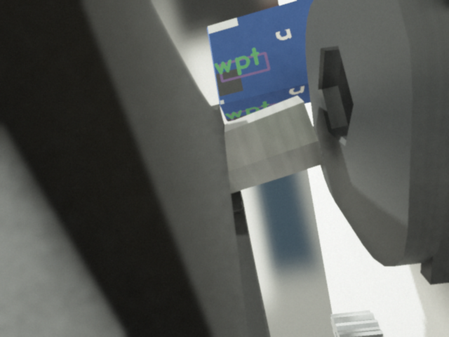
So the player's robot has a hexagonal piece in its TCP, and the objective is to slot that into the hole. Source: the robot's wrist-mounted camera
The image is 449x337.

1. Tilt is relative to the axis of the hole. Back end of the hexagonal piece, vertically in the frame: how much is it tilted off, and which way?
7.9°, down

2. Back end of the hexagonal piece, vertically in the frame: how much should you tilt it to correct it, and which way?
7.9°, up

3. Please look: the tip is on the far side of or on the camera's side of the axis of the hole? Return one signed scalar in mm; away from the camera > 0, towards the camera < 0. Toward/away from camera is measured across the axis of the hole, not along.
14.7

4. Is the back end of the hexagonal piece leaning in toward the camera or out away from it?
away

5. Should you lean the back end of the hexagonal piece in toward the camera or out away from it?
toward

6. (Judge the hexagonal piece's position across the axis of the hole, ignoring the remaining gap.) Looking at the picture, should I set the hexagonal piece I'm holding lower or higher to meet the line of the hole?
higher
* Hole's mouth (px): (332, 95)
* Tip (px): (309, 129)
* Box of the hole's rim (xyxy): [319, 50, 350, 140]
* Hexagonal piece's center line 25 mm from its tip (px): (237, 154)
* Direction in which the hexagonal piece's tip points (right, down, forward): [0.92, -0.32, -0.24]
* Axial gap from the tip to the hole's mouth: 4.1 mm
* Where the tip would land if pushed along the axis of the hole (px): (322, 126)
